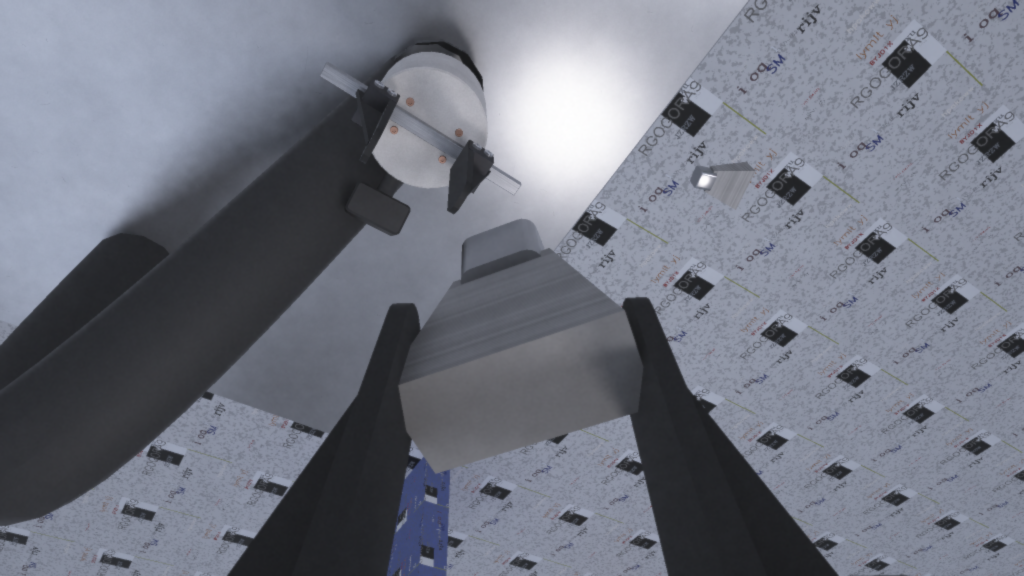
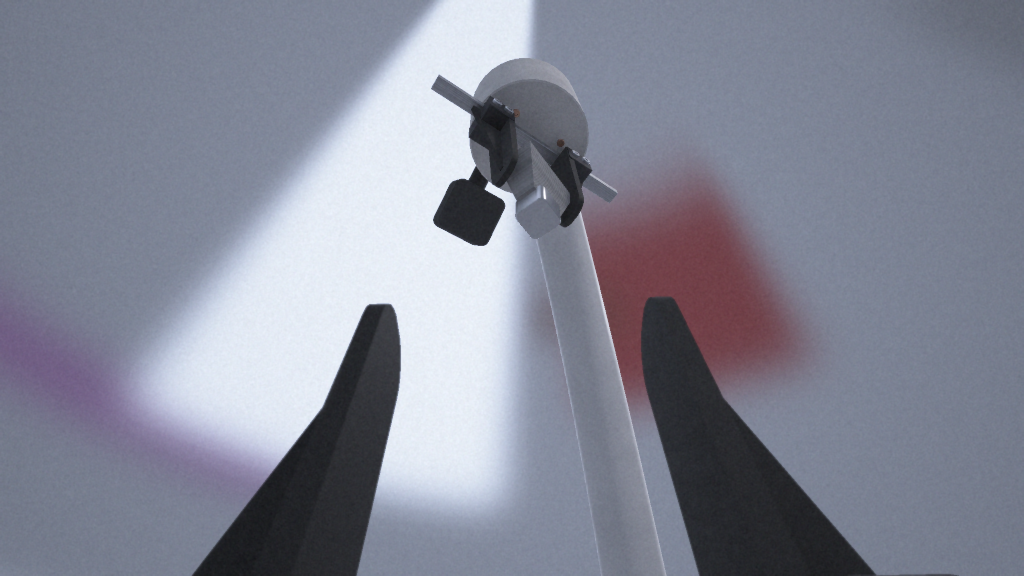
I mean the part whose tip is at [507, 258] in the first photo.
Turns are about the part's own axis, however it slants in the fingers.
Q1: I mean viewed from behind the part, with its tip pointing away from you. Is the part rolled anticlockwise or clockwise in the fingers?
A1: anticlockwise

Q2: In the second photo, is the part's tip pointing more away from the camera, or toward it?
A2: toward
